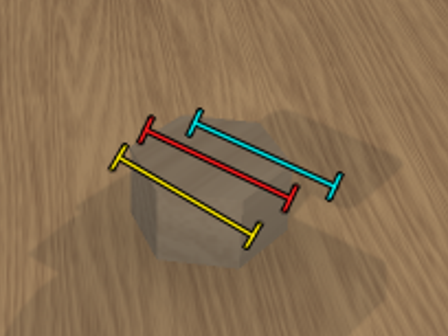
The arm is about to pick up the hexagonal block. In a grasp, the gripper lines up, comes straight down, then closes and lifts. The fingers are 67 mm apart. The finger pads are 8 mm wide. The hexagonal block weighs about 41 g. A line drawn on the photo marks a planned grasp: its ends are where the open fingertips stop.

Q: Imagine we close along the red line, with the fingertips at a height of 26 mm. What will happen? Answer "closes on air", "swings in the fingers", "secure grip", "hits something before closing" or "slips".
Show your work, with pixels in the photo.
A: Open fingertips: [145, 130] and [290, 198]
Way in: clear.
The fingers overlap it by 3 mm from their tips.
Width at the pads: 50 mm
Once gripped, the pads press on it head-on.
Weight: about 41 g
Center of mass: [209, 189], 1 mm horizontally from the middle of where it's gripped
The pads can hold that.
Answer: secure grip
